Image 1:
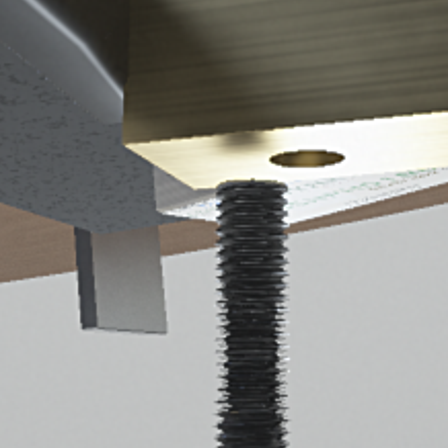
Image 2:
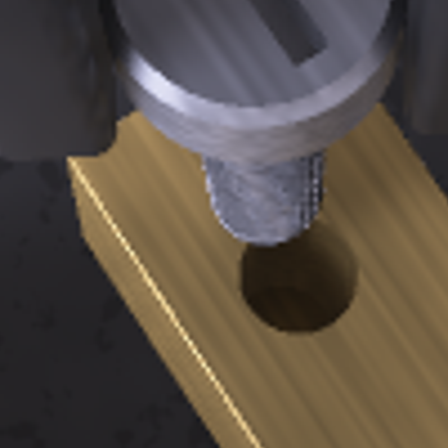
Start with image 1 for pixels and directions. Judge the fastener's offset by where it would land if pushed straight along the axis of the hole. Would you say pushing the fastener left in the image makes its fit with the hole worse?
Yes
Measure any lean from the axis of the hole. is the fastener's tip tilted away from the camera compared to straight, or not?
no
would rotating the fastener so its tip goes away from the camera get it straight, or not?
yes
